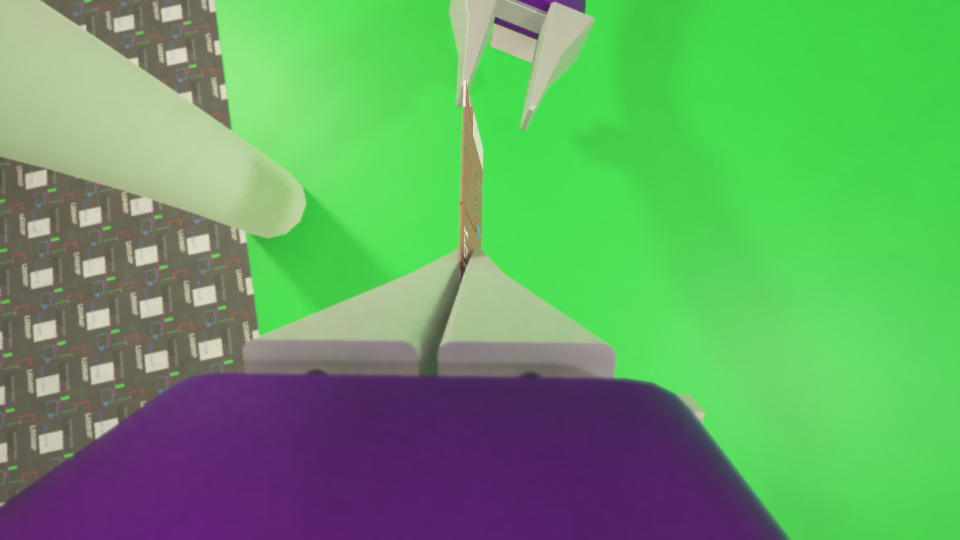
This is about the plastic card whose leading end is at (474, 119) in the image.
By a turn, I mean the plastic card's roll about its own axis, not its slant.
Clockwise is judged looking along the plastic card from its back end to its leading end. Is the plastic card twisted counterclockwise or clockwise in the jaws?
Counterclockwise
